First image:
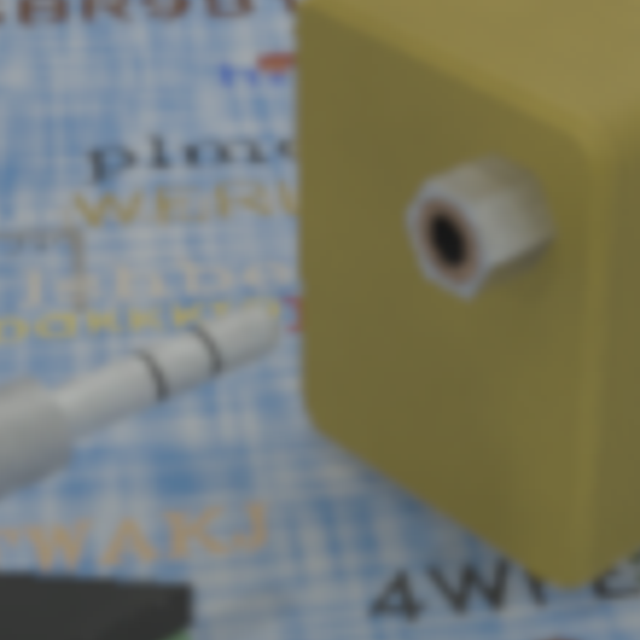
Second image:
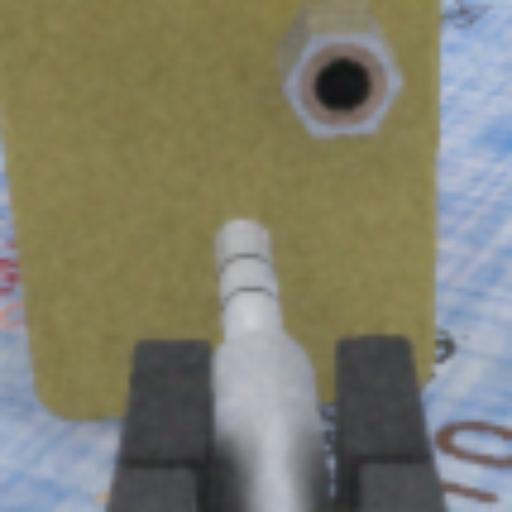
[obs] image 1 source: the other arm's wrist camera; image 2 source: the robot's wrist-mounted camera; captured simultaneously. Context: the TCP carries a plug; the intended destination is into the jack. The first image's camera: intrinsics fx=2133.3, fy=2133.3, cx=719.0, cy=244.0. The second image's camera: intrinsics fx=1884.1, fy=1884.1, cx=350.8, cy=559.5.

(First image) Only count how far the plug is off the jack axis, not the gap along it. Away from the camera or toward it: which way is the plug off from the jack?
away
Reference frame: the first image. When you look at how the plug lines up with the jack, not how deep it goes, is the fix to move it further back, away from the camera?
No
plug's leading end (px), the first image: (266, 325)
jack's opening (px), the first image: (447, 240)
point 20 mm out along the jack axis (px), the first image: (312, 301)
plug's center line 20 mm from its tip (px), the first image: (121, 389)
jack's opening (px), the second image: (342, 85)
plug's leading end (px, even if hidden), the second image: (242, 240)
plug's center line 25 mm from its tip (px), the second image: (256, 351)
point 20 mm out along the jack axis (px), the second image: (362, 159)
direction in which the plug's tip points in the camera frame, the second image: [-0.11, -0.60, 0.79]
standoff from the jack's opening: 0.0157 m
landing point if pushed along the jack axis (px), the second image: (233, 179)
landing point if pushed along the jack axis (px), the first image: (369, 279)
